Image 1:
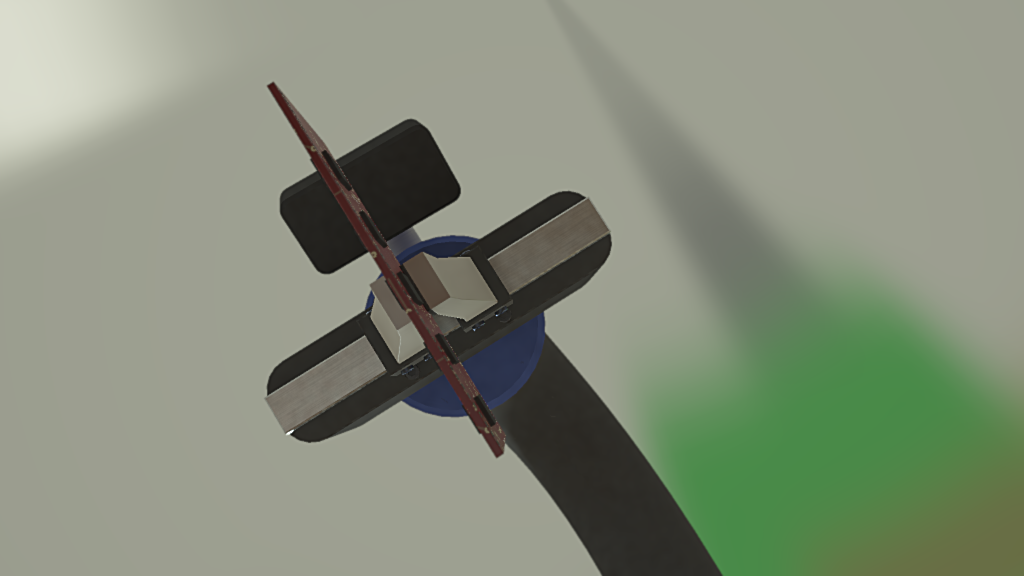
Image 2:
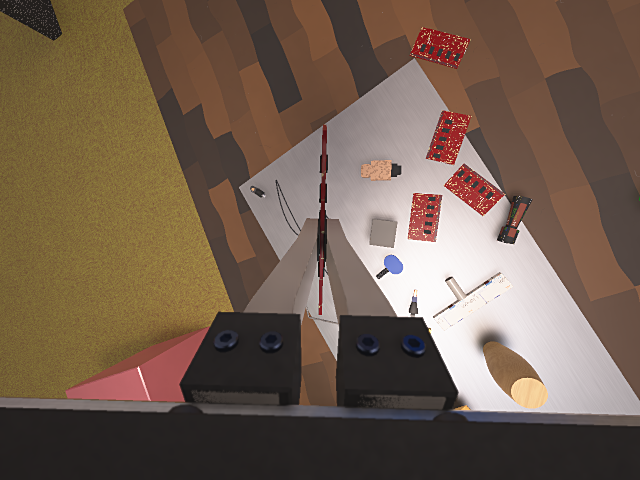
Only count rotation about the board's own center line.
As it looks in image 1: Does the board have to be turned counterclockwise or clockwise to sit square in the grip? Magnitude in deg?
0 deg
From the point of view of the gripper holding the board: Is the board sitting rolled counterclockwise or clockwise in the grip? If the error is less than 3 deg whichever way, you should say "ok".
ok
